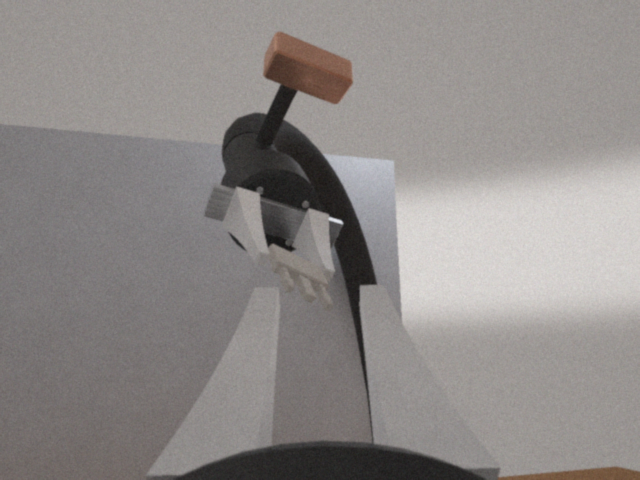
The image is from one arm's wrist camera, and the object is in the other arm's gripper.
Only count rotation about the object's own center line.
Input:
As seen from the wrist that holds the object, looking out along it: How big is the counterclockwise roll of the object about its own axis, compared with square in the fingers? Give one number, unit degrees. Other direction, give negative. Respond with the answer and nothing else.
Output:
11

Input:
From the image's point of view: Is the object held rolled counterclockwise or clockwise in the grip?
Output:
Clockwise

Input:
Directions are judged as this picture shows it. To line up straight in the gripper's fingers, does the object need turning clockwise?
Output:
No

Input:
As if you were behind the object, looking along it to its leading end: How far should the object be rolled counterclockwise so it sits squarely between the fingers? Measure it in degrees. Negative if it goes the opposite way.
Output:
-11
